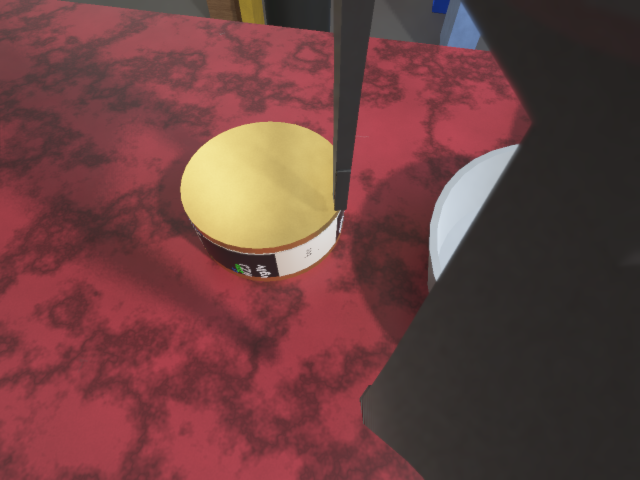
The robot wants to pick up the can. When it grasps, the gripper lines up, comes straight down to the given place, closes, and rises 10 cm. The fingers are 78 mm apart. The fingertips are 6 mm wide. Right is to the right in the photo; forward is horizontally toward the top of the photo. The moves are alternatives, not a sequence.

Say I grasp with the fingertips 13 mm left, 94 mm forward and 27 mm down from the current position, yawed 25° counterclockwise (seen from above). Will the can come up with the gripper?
No

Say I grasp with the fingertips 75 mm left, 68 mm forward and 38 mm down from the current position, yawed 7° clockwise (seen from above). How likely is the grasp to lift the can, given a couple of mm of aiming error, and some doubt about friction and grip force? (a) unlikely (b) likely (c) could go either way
a

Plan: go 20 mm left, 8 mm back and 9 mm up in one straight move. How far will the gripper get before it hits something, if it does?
All the way

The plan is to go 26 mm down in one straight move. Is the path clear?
No.
